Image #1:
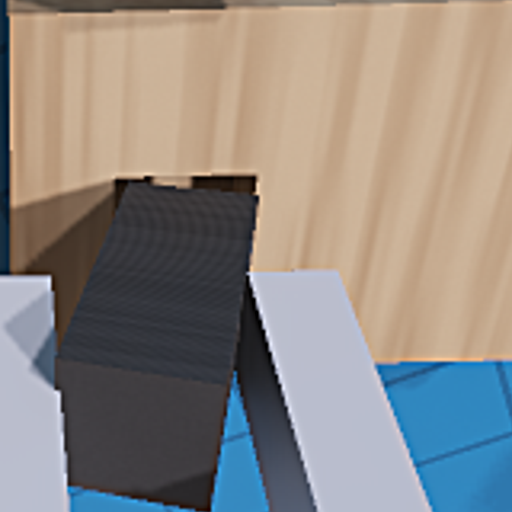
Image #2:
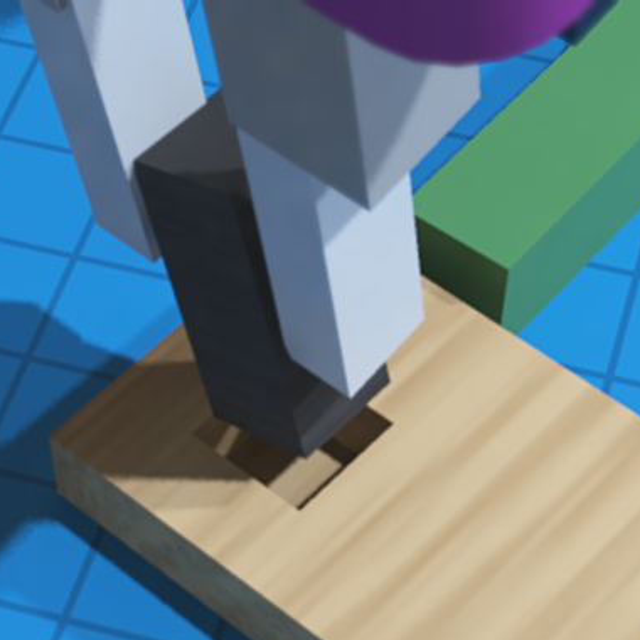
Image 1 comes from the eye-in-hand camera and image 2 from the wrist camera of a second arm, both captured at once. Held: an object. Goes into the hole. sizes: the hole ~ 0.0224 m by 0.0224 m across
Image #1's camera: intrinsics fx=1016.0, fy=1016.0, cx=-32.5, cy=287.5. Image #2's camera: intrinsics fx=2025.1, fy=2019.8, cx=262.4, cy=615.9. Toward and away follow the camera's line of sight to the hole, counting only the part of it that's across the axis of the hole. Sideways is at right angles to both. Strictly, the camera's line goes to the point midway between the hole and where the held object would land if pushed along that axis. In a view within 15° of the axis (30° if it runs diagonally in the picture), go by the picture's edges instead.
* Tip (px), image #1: [187, 244]
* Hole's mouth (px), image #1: [180, 237]
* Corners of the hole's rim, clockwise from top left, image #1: [114, 177], [257, 174], [242, 294], [108, 296]
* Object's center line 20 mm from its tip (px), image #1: [169, 312]
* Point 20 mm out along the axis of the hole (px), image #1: [202, 305]
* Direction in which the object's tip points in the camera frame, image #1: [0.31, -0.51, 0.80]
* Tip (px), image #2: [301, 400]
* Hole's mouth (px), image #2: [292, 428]
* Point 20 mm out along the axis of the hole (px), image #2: [293, 345]
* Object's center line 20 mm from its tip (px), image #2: [273, 298]
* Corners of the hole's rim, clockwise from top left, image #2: [191, 433], [286, 349], [394, 423], [299, 511]
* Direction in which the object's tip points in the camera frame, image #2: [0.22, 0.68, 0.70]
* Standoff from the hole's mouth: 5.5 mm
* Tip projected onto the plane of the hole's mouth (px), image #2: [301, 421]
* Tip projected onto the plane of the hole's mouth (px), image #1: [182, 227]
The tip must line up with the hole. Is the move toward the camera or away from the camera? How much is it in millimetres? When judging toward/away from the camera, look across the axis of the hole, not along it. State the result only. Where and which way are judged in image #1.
Away, 1.7 mm
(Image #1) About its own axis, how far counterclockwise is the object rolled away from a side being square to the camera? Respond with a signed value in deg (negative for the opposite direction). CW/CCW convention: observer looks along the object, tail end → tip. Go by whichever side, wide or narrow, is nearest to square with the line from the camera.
8.6
